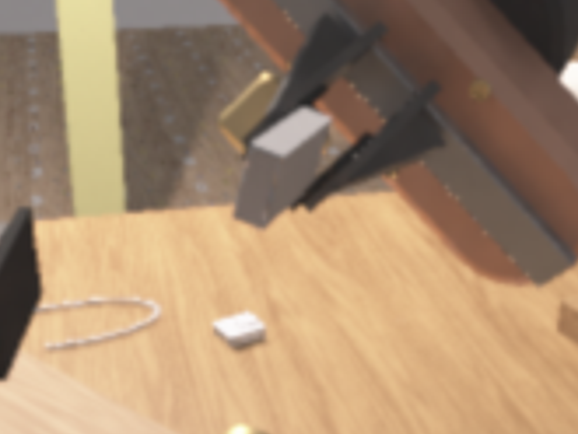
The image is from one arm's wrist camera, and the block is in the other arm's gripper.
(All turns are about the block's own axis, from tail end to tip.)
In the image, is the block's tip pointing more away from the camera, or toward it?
toward

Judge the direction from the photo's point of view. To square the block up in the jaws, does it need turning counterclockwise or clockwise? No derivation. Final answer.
clockwise
